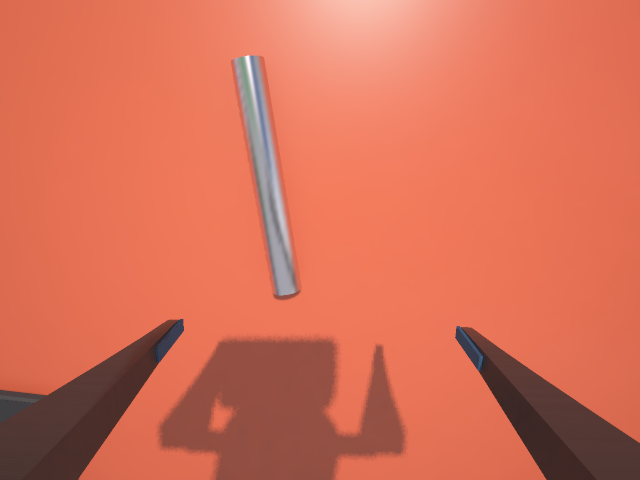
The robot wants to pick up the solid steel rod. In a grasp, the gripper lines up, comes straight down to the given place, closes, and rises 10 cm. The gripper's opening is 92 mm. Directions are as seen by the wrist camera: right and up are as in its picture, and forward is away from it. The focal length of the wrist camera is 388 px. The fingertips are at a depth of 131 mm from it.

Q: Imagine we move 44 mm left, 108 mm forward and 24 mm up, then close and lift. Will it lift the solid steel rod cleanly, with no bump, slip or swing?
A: Yes

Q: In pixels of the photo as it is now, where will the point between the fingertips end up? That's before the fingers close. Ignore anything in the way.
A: [247, 249]

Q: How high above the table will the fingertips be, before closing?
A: 3 mm
